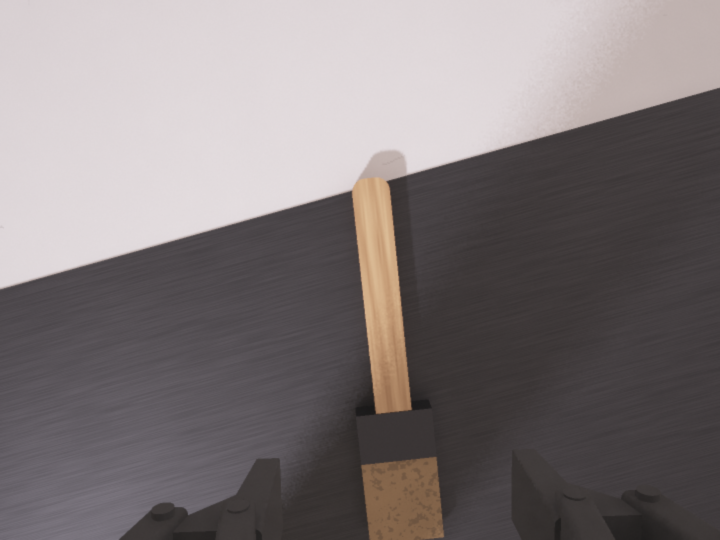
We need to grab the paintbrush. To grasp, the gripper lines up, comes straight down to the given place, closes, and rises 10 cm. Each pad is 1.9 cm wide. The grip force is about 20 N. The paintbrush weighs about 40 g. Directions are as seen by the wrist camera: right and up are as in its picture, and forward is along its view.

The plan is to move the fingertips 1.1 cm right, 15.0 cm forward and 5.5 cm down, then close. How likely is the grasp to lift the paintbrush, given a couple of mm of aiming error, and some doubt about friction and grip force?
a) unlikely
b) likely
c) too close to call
a

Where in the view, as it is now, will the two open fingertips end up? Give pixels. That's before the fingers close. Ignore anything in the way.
(341, 490) and (456, 486)
